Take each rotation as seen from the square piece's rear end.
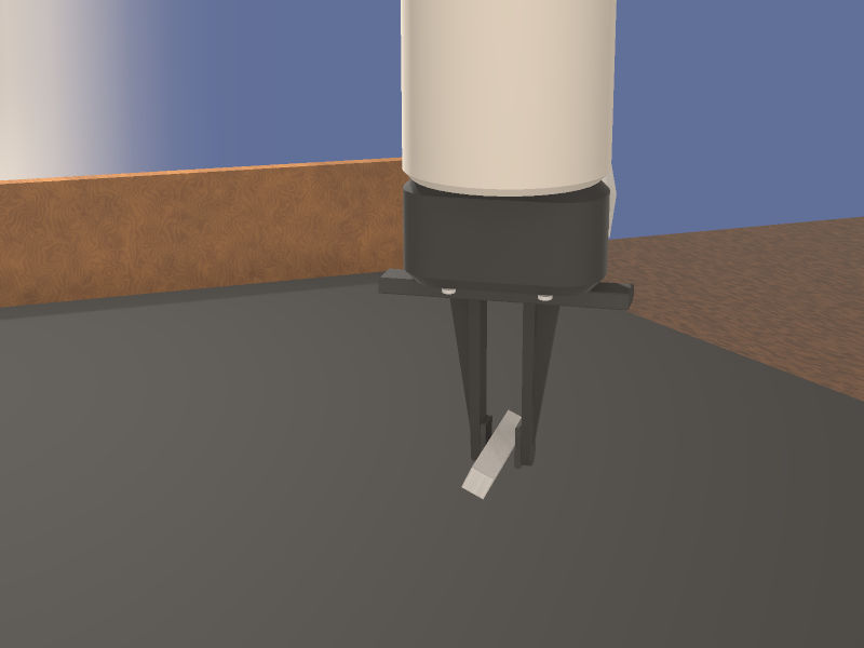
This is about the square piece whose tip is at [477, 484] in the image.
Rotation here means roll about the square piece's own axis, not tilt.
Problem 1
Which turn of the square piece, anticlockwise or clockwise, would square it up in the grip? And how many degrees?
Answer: 25 degrees clockwise

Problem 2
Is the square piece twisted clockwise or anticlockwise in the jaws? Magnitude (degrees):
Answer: 25 degrees anticlockwise

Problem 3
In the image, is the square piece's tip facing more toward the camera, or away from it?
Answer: toward
